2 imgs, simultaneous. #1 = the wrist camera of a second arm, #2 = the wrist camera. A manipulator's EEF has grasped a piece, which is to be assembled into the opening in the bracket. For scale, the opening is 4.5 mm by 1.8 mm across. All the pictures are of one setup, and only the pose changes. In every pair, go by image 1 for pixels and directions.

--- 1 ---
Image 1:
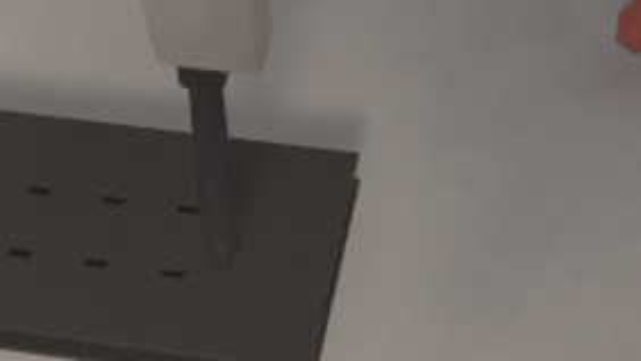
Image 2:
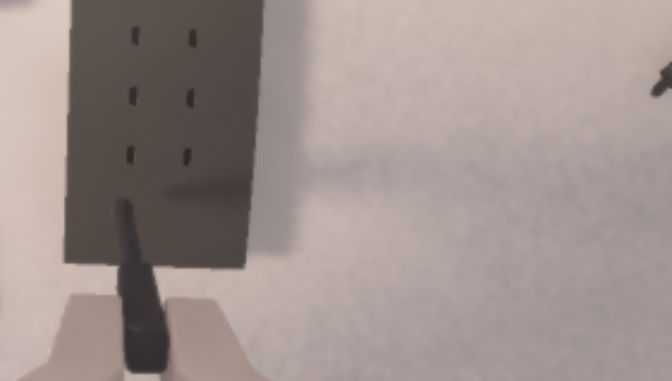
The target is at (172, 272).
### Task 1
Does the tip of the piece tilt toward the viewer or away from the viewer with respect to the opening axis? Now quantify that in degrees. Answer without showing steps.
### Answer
0°

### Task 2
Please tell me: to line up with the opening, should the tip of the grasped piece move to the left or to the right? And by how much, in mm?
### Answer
8.9 mm left

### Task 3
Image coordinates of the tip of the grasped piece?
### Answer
(223, 270)

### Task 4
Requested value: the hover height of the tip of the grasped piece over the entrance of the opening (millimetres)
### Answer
6.2

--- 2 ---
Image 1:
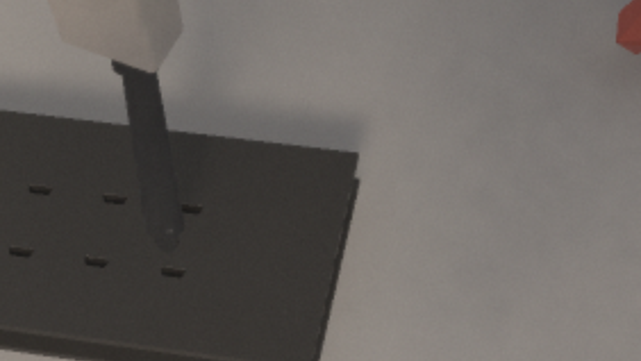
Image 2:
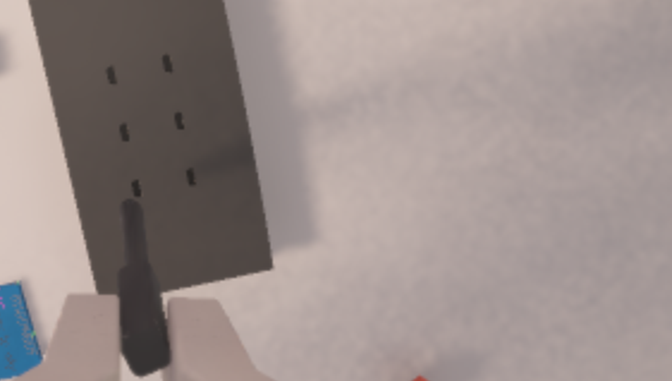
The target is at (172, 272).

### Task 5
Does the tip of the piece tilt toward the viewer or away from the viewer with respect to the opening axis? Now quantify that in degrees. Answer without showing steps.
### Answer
1° away

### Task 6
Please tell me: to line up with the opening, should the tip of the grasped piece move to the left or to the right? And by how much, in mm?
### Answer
0.2 mm left

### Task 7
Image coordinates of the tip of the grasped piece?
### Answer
(168, 251)

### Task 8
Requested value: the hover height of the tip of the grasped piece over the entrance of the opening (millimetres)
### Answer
9.5

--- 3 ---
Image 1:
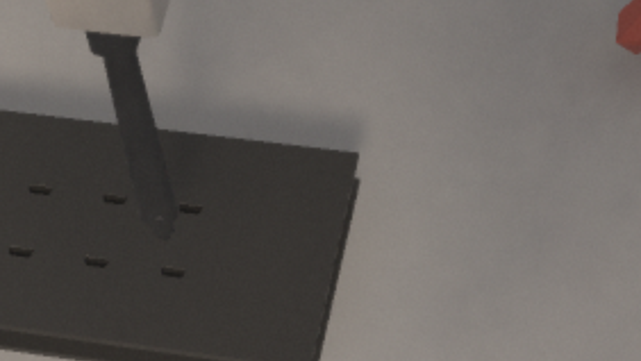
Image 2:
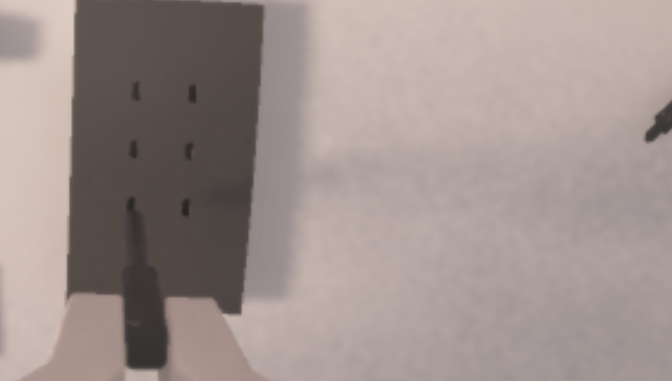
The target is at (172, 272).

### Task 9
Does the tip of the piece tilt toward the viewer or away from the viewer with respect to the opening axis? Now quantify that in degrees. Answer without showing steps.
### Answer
0°

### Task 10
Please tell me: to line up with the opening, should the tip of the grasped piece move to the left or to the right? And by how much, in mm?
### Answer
0.0 mm

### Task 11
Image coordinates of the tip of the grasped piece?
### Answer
(164, 239)

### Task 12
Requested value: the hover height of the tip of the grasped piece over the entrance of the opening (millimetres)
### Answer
10.2

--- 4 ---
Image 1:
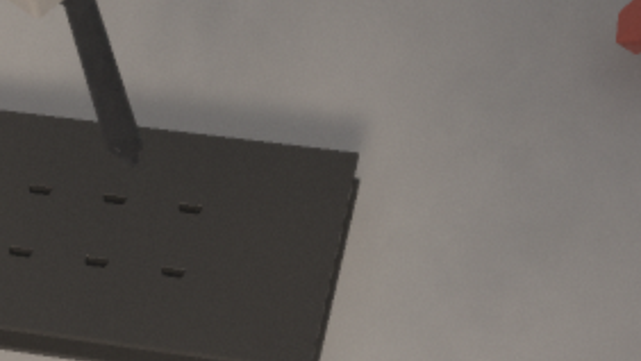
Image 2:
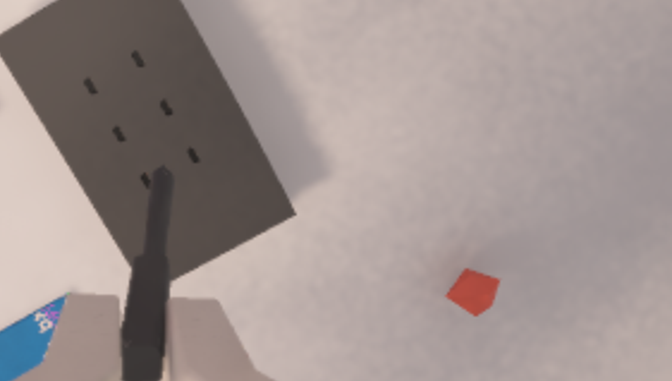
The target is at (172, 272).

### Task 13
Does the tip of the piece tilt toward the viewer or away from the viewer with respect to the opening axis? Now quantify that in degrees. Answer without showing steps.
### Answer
8° away

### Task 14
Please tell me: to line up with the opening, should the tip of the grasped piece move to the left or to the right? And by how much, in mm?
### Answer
2.6 mm right

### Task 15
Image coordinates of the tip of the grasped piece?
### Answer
(130, 164)

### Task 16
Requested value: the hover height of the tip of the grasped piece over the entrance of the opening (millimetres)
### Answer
20.3

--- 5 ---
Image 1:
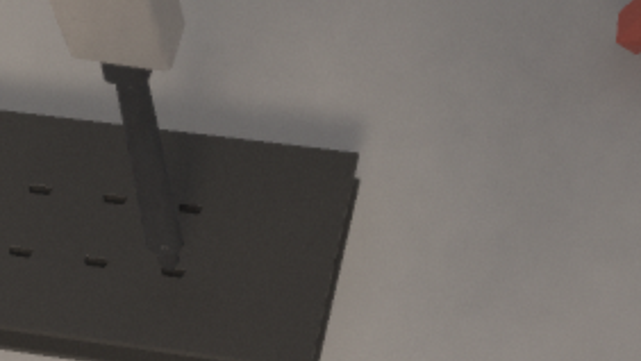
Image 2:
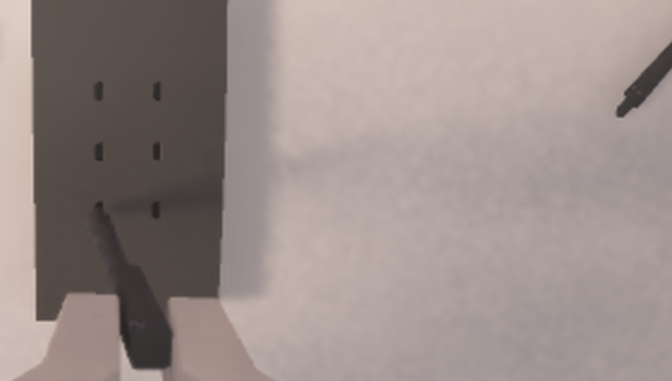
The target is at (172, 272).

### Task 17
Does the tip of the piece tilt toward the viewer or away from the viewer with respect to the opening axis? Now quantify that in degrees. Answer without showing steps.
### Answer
2° toward

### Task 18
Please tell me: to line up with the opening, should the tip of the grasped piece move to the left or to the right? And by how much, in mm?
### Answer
0.4 mm right

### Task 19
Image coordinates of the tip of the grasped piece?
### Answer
(169, 269)

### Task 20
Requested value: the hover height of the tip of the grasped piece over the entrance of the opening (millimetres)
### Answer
2.5
